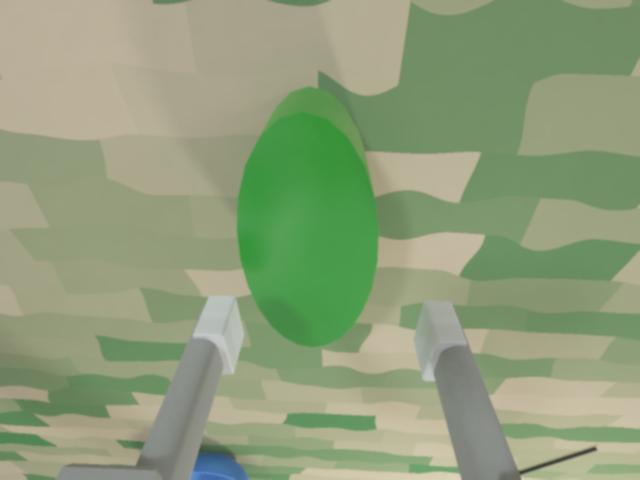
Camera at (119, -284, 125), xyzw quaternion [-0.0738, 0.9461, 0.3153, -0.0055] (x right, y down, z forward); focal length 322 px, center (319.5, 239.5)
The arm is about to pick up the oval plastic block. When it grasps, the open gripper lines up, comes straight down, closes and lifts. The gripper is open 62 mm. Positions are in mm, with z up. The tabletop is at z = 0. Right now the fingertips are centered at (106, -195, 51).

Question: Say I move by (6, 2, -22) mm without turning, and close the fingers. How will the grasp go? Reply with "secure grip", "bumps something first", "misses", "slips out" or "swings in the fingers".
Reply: secure grip

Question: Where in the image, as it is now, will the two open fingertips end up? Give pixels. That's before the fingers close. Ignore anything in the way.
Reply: (238, 275) and (391, 278)

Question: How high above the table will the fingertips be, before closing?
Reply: 29 mm

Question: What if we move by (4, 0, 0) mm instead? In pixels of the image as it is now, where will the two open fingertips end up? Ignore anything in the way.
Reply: (228, 315) and (406, 319)

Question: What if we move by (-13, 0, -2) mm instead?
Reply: (278, 316) and (452, 320)

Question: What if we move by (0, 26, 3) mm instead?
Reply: (239, 364) and (397, 369)

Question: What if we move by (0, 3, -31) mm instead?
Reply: (257, 264) and (400, 267)

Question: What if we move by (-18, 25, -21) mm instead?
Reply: (291, 321) and (428, 324)

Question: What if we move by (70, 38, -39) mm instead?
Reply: (121, 287) and (242, 290)
